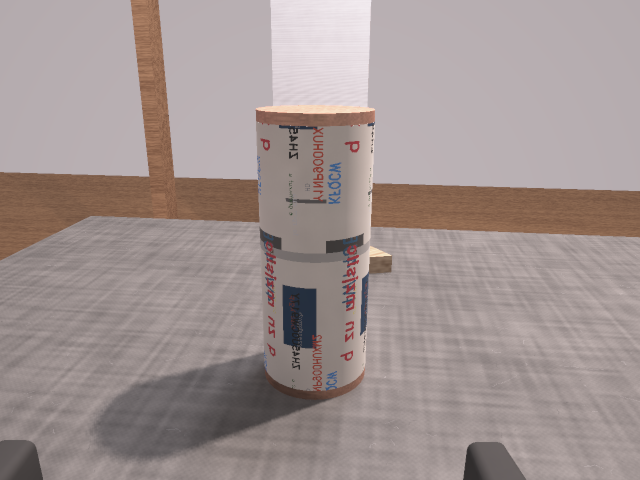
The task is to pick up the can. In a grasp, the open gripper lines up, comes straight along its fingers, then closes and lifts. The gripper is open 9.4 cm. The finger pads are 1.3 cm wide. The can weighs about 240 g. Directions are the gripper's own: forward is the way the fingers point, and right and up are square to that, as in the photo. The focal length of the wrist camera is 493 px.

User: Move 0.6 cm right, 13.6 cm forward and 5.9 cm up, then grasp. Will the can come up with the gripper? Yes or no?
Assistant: Yes

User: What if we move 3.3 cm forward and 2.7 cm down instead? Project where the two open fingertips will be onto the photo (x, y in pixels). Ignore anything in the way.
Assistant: (114, 453) and (425, 454)

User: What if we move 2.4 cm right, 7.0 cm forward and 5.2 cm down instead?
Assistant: (220, 434) and (461, 435)

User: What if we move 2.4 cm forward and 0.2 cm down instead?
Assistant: (89, 402) and (438, 403)
